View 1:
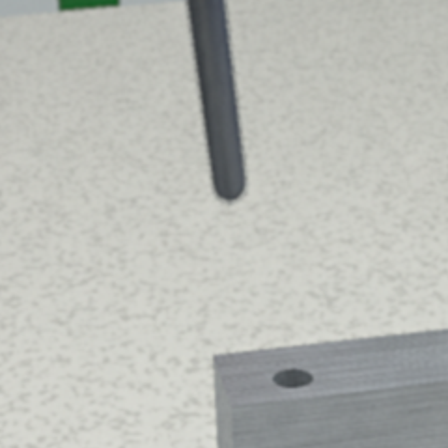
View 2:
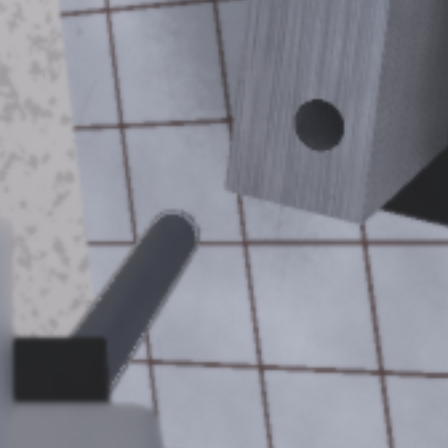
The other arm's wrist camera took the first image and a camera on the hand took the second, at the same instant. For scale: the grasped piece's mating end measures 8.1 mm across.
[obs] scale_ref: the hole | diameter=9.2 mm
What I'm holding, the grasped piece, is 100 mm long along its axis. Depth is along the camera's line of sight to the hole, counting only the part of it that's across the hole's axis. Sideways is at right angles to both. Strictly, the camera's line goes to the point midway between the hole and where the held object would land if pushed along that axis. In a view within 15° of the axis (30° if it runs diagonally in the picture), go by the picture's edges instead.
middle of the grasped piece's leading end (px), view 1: (231, 201)
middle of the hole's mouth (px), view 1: (292, 378)
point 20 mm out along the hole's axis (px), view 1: (291, 296)
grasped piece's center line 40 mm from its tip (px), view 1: (208, 18)
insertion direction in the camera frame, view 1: [0.05, 0.85, 0.52]
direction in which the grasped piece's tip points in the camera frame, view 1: [0.13, 0.75, 0.65]
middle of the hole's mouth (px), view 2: (319, 125)
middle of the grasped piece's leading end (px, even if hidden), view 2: (180, 226)
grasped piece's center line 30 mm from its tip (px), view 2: (122, 314)
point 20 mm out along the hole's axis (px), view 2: (283, 146)
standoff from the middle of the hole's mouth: 39 mm
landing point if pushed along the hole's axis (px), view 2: (264, 174)
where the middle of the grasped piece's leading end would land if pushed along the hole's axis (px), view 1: (238, 366)
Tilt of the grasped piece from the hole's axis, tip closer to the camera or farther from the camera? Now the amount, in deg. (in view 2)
farther, 3°
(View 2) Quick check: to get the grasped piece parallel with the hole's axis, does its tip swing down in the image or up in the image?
down
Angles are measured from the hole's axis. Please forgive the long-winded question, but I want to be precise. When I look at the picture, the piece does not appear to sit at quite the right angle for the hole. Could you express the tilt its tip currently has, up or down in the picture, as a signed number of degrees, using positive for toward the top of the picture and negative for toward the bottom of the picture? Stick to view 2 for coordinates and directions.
+11°
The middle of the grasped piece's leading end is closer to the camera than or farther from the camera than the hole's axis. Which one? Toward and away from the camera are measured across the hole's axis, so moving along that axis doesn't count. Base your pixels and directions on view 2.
farther
